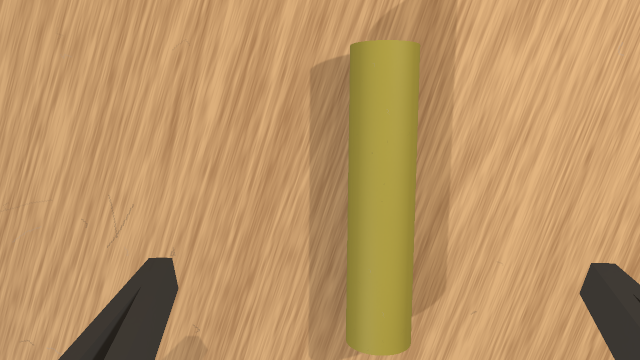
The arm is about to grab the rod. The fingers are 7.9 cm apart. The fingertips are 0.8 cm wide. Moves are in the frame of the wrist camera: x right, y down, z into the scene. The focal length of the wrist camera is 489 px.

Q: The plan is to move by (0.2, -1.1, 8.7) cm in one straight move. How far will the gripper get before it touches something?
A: All the way

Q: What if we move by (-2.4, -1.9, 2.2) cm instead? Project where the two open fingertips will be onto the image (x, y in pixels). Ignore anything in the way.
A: (102, 176) and (434, 179)
